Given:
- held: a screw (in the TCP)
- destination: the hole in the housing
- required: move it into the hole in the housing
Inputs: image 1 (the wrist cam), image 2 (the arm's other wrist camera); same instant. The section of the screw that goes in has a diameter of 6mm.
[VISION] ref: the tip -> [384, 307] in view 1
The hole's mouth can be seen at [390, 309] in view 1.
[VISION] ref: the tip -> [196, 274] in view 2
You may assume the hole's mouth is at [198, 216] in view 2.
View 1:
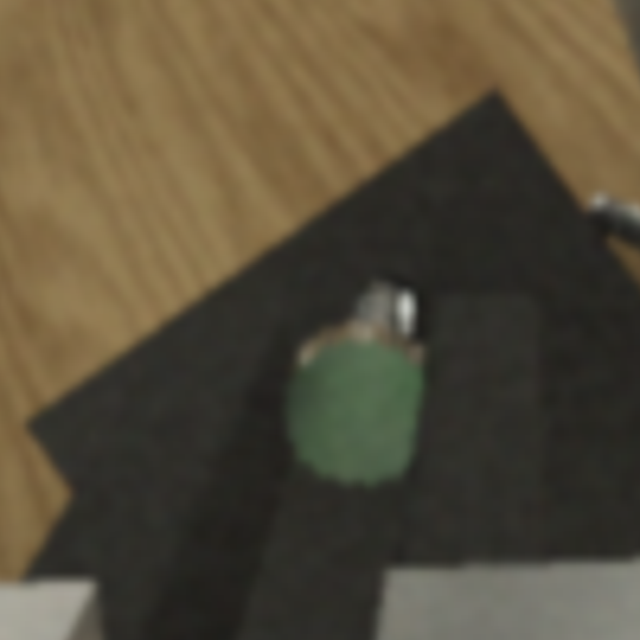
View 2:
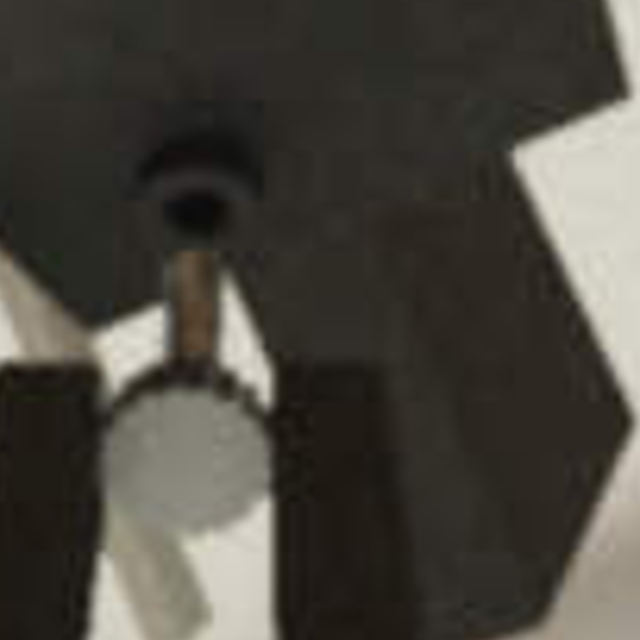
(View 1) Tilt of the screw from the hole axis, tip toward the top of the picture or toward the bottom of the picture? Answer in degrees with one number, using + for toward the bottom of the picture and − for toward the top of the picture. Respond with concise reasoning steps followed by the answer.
Tip at [384, 307]
30 mm back along its center line: [361, 405]
If it were straight, that would be at [361, 298]
The difference has a component of 107.1 px toward the bottom of the picture
At about 10.82 px/mm, that's 107.1 / 10.82 = 9.9 mm
Its tail end leans asin(9.9 / 30) = 19° that way, so its tip points toward the top of the picture
Answer: -19

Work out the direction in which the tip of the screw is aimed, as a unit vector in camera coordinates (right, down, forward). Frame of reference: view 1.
[-0.02, -0.27, 0.96]

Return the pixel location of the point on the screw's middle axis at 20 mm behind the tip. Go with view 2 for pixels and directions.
[190, 385]

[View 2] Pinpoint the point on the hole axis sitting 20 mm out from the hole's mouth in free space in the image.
[190, 371]

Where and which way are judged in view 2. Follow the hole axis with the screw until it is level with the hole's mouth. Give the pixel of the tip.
[199, 215]

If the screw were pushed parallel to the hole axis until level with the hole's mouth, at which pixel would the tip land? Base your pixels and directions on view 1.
[389, 309]
